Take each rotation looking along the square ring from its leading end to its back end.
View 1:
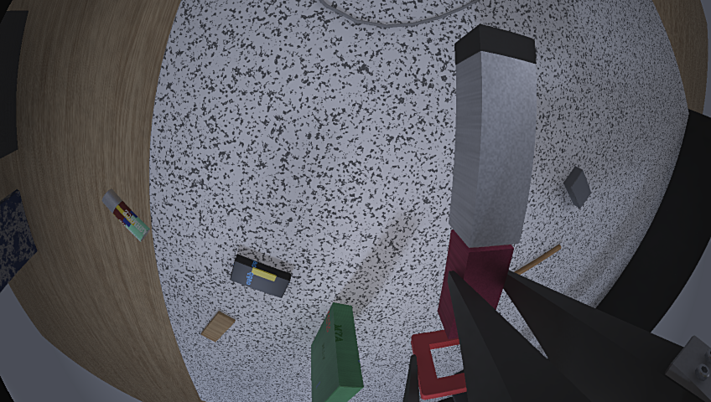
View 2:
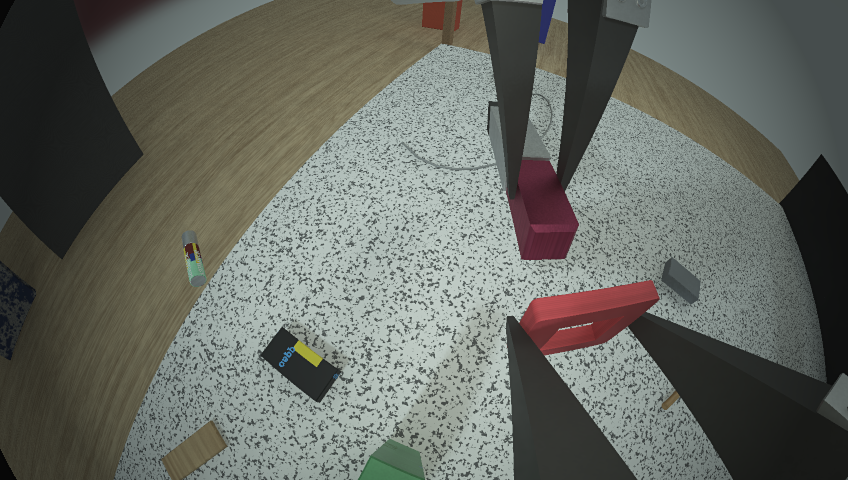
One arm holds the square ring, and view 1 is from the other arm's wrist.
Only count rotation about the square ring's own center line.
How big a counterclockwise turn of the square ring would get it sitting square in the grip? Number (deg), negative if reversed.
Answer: 2
